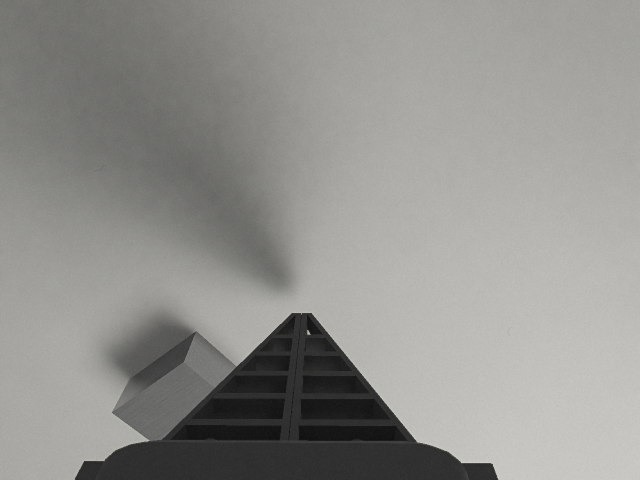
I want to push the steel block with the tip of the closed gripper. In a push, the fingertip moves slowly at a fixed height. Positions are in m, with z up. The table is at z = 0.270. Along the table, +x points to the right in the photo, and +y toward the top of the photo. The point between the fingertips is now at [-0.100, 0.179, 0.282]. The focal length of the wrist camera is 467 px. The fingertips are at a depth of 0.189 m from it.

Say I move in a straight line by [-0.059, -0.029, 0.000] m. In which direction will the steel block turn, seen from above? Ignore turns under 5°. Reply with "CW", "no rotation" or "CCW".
CCW

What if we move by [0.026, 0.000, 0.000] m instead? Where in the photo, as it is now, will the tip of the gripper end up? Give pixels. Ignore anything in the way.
[367, 320]

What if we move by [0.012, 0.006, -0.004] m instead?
[330, 302]
